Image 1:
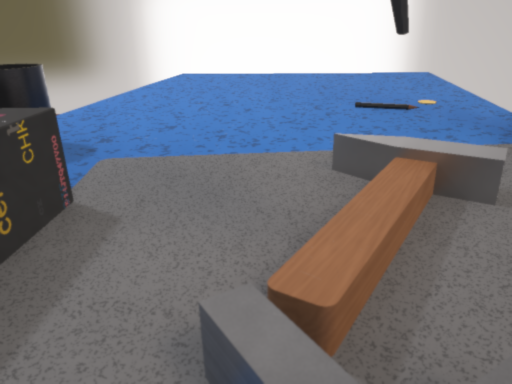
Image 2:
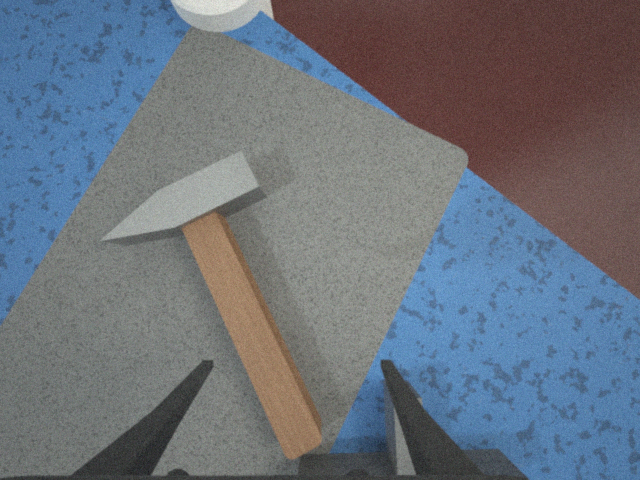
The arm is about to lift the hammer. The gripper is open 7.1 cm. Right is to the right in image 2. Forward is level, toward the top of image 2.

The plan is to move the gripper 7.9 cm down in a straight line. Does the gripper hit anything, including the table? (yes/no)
no
